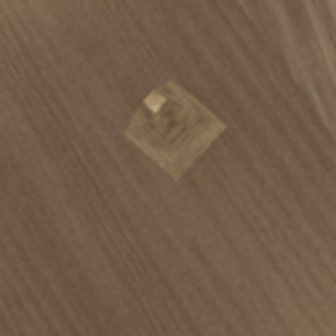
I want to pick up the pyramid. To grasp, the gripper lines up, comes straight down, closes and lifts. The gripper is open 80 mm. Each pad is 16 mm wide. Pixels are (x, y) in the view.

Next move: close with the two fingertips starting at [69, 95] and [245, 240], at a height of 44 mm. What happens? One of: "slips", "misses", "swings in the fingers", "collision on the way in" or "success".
misses
